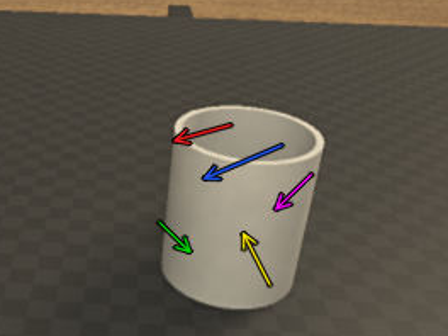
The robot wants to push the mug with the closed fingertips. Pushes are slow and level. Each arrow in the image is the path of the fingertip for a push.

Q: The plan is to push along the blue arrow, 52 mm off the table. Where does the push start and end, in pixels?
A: From (282, 145) to (205, 178)

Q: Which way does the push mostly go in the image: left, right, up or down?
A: left

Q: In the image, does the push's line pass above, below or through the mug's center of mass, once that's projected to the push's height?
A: Above it

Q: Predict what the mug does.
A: It slides, and turns counterclockwise by about 30° (seen from above).
